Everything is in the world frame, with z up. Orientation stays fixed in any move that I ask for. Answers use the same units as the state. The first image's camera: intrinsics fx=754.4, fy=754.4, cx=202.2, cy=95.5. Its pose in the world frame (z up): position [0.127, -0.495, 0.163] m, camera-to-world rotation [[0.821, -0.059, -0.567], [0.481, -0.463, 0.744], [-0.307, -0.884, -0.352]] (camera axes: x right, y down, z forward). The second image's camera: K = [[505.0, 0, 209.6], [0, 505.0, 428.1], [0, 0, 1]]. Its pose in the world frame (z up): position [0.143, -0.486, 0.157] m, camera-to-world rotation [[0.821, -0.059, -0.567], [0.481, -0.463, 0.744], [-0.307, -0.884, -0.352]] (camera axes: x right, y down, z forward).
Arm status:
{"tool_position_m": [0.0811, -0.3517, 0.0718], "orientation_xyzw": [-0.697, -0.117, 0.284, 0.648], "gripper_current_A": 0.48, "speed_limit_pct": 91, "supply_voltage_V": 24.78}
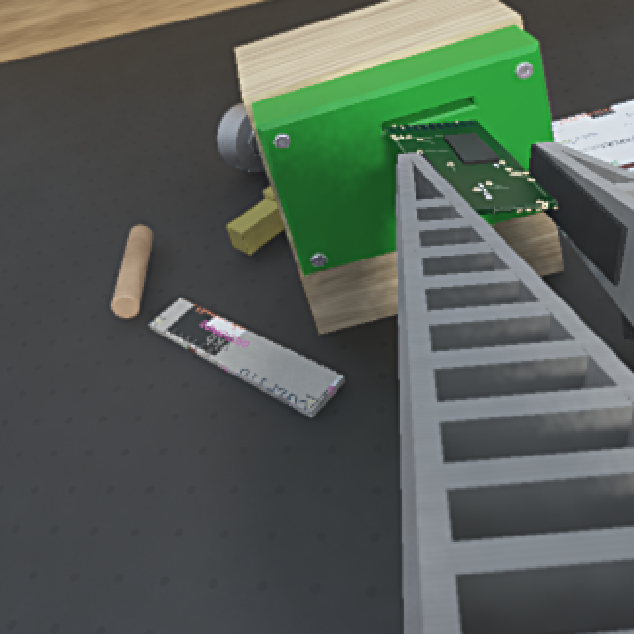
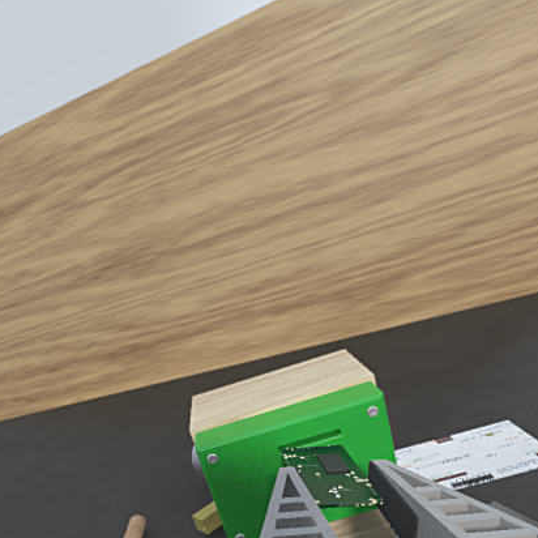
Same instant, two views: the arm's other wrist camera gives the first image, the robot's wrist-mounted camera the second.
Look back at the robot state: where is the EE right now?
[0.0811, -0.3517, 0.0718]
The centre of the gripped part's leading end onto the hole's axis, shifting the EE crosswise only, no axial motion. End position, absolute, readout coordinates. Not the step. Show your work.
Now at [0.0811, -0.3517, 0.0718]
Move by [0.0003, 0.0002, 0.0021]
x: 0.0811 + 0.0003 = 0.0814
y: -0.3517 + 0.0002 = -0.3515
z: 0.0718 + 0.0021 = 0.0739
Answer: [0.0814, -0.3515, 0.0739]
